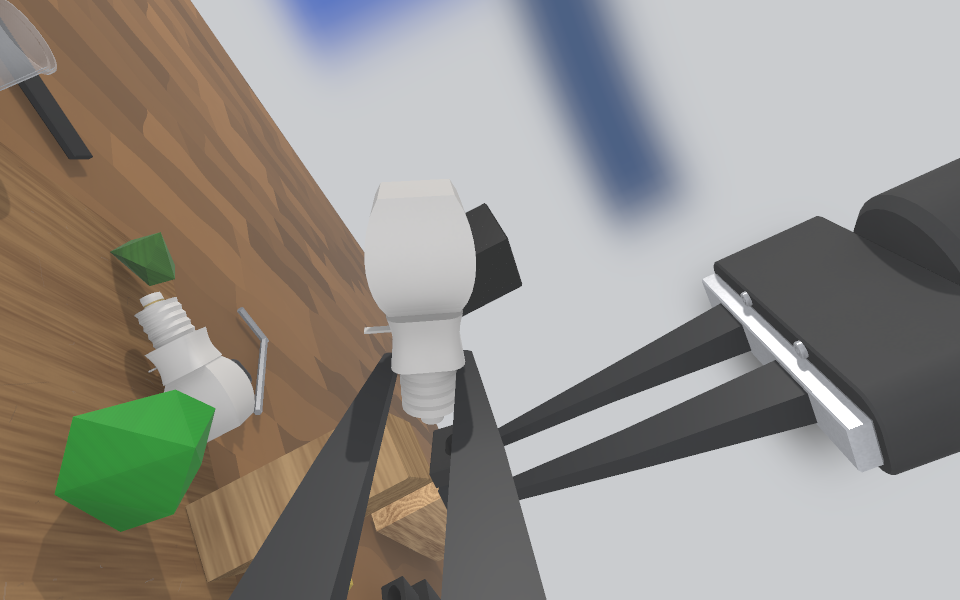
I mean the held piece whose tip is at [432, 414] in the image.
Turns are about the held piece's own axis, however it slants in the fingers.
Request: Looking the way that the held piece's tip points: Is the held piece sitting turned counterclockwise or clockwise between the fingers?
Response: counterclockwise
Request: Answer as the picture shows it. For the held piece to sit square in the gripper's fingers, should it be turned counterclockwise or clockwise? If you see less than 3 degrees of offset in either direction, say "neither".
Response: clockwise
